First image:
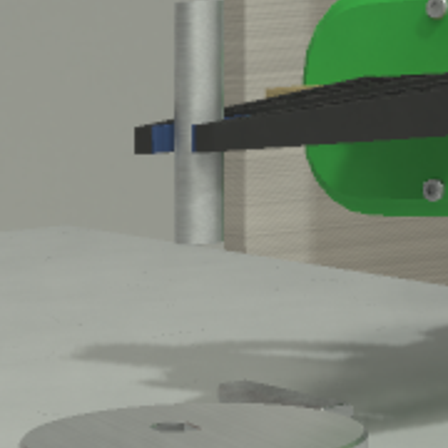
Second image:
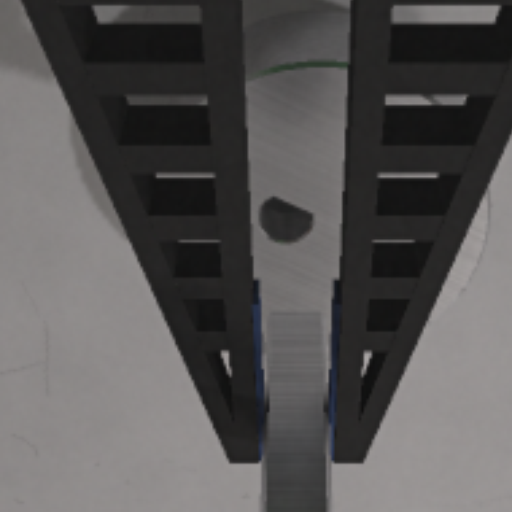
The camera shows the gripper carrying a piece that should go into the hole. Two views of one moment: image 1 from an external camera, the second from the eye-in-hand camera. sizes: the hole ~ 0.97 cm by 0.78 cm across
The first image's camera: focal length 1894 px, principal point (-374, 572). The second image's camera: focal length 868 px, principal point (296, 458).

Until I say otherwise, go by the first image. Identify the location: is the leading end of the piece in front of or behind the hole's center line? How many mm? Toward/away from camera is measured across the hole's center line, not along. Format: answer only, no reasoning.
2.0 mm behind

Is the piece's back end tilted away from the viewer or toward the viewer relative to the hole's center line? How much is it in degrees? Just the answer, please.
1° away

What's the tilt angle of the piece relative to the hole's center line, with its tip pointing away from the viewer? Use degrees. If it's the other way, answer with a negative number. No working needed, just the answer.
-1

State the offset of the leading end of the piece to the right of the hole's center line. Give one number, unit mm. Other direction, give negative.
4.4

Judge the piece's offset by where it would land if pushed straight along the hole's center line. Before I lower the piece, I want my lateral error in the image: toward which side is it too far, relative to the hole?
The right.

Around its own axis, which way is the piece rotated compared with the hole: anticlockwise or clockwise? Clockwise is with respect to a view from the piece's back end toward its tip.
anticlockwise
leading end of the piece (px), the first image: (199, 242)
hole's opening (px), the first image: (177, 426)
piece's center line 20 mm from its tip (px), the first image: (199, 133)
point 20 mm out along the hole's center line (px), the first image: (175, 322)
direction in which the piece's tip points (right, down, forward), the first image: [0.07, 0.97, 0.24]
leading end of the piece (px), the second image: (296, 323)
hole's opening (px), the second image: (285, 219)
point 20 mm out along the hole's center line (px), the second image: (284, 287)
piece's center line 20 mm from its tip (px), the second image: (296, 417)
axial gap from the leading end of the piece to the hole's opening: 34.6 mm
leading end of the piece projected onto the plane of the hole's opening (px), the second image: (296, 197)
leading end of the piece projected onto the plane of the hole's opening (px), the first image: (200, 423)

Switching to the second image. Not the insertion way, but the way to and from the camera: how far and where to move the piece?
4.4 mm farther from the camera

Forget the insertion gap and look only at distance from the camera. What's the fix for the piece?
Move it away from the camera.
